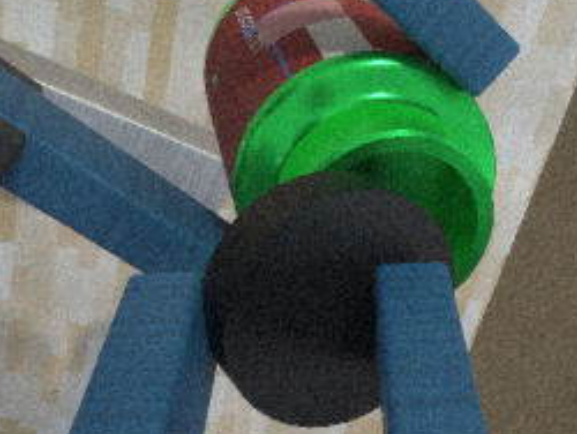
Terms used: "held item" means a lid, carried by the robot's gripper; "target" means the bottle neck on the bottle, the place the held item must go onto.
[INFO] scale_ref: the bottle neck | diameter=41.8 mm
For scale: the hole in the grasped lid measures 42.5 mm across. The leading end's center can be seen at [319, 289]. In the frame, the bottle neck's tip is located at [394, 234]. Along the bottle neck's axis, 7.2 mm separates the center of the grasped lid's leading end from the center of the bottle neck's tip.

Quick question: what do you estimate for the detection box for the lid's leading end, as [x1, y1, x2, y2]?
[199, 170, 422, 397]
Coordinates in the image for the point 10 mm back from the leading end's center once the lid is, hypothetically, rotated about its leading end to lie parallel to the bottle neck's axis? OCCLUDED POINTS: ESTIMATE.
[329, 319]
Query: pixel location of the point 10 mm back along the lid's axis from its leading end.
[343, 312]
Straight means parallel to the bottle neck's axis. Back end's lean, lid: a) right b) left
a
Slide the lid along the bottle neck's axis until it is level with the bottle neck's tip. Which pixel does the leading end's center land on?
[311, 270]
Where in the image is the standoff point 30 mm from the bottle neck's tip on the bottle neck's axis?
[441, 320]
